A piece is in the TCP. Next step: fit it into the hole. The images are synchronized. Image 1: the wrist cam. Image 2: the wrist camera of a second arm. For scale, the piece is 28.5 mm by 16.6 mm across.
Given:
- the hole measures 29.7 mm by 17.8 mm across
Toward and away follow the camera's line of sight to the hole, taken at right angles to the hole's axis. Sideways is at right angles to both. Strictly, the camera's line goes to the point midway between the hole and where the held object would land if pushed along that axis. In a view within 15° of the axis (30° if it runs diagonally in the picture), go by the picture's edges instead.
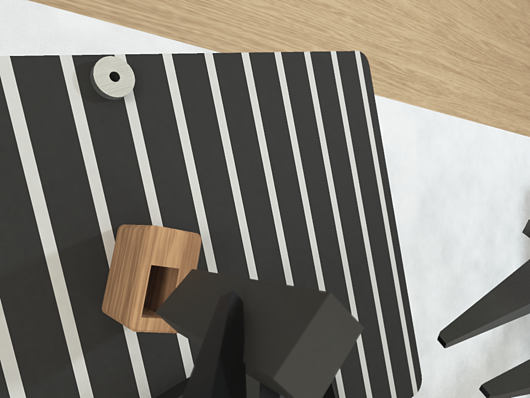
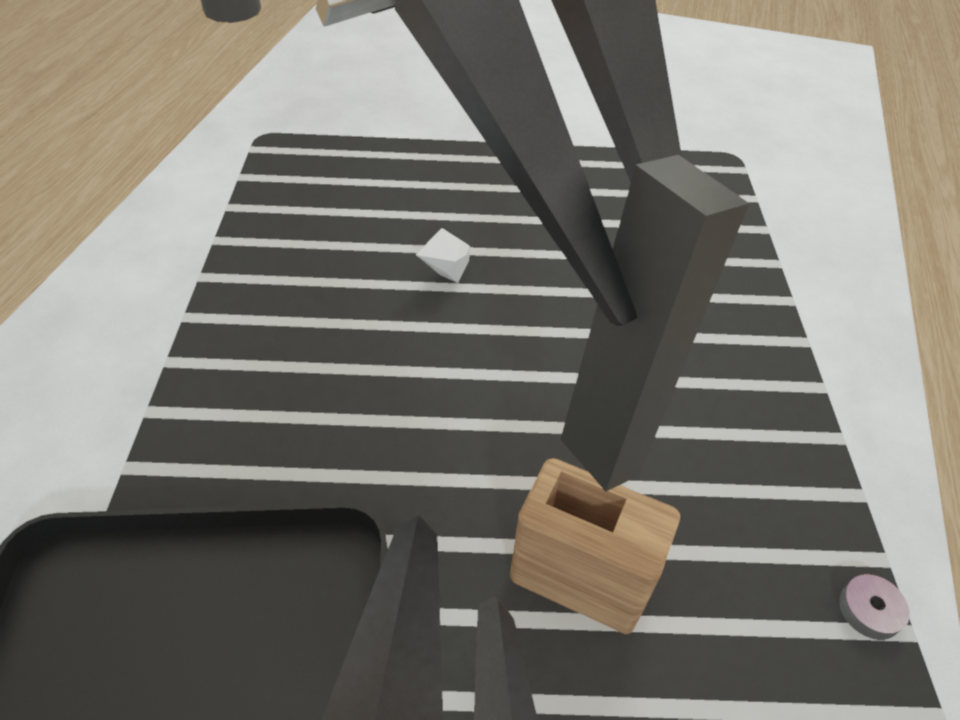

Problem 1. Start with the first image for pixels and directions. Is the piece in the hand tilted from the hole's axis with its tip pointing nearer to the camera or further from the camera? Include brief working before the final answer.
If it were straight, the piece would be seen about 27° from end-on
It's seen about 20° from end-on
Its rear end leans 27 - 20 = 7° nearer to the camera, so its tip points further from the camera
=> Further

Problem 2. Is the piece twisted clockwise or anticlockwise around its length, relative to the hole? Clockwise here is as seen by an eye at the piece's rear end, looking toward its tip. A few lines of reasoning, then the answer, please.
Across its tip, its midline runs from [166, 322] to [203, 279]
Matched to the hole, that would run from [180, 328] to [190, 272]
So it's rolled about 33° clockwise
=> Clockwise

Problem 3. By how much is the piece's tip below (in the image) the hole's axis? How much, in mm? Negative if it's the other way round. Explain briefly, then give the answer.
Tip at [185, 300], hole at [160, 292]
Gap along the axis ≈ 32.8 mm
Pushed straight in, it lands at [160, 291]
Its miss has a component of 0.5 px toward the top of the picture
Scale that way ≈ 1.79 px/mm
Offset = 0.5 / 1.79 = 0.3 mm
=> -0.3

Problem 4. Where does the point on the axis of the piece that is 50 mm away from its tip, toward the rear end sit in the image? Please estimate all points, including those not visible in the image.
[223, 314]

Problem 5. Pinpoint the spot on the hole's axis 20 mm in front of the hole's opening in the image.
[175, 297]

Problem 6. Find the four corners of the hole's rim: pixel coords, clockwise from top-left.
[151, 264], [179, 268], [170, 319], [141, 317]

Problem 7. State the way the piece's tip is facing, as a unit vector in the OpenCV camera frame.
[-0.48, 0.09, 0.87]

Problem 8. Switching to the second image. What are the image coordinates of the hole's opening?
[586, 501]

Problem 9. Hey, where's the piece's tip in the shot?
[599, 457]

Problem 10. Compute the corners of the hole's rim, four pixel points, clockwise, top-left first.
[561, 471], [626, 498], [613, 532], [545, 503]

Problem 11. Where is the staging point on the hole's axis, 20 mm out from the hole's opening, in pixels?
[593, 475]

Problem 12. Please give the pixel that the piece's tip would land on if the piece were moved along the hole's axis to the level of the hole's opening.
[587, 501]

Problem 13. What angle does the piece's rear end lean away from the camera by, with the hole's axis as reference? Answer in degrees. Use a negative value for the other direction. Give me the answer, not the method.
+7

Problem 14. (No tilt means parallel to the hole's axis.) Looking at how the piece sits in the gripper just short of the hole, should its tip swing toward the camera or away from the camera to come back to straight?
Its tip should swing 7° away from the camera.
